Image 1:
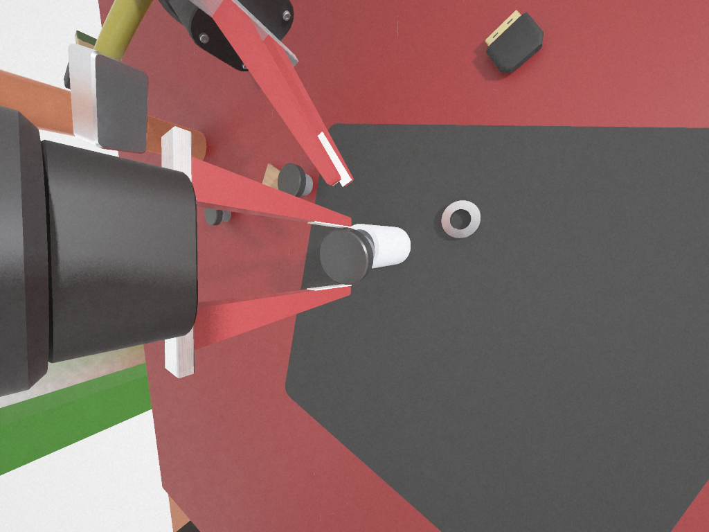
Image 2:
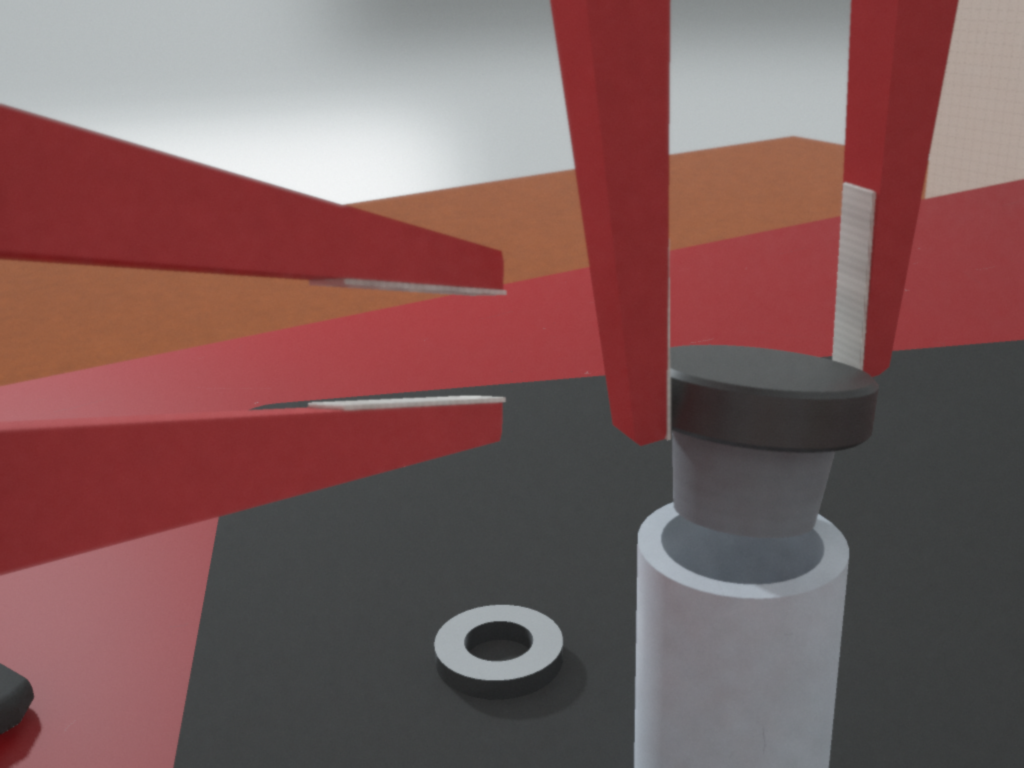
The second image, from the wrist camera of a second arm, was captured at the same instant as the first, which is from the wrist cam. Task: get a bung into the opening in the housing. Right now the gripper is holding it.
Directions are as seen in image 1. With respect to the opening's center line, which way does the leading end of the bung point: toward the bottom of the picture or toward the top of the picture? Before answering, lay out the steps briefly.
Leading end at (360, 250)
20 mm back along its center line: (346, 256)
If it were straight, that would be at (344, 251)
The difference has a component of 4.5 px toward the bottom of the picture
At about 1.41 px/mm, that's 4.5 / 1.41 = 3.2 mm
Its back end leans asin(3.2 / 20) = 9° that way, so its leading end points toward the top of the picture
Answer: up
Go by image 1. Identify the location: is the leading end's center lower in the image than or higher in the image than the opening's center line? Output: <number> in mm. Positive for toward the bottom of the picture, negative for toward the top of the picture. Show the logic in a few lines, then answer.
Leading end at (360, 250), opening at (359, 247)
Gap along the axis ≈ 3.5 mm
Pushed straight in, it lands at (362, 250)
Its miss has a component of 3.4 px toward the bottom of the picture
Scale that way ≈ 1.27 px/mm
Offset = 3.4 / 1.27 = 2.7 mm
Answer: 2.7
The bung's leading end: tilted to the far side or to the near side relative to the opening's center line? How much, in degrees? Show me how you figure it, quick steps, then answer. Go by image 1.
Leading end at (360, 250)
20 mm back along its center line: (346, 256)
If it were straight, that would be at (344, 251)
The difference has a component of 2.1 px to the near side
At about 1.12 px/mm, that's 2.1 / 1.12 = 1.9 mm
Its back end leans asin(1.9 / 20) = 5° that way, so its leading end points to the far side
Answer: far side, 5°
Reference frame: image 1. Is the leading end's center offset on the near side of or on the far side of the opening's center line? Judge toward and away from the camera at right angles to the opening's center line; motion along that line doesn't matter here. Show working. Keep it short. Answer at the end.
Image 1: leading end at (360, 250), opening at (359, 247)
Image 2: leading end at (743, 513), opening at (741, 541)
Let g be the gap along the axis, d the offset away from image 1's camera, and s the offset downward in image 1
s ≈ 2.6 mm
In image 1 it looks -0.7 mm out along the axis: 0.57 g + 0.82 d - 0.01 s = -0.7
In image 2 it looks 5.1 mm out along the axis: 0.87 g - 0.38 d + 0.31 s = 5.1
Solving: g = 3.5 mm, d = -3.3 mm
Answer: near side
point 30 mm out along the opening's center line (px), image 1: (334, 248)
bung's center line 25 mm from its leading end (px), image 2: (760, 376)
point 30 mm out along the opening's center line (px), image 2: (750, 384)
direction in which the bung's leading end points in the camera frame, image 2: [-0.07, 0.97, 0.22]
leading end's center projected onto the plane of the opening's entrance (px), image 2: (742, 530)
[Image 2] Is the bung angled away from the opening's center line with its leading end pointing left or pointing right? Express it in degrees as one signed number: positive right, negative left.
-4
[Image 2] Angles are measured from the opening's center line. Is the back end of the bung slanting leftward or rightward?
It slants rightward.
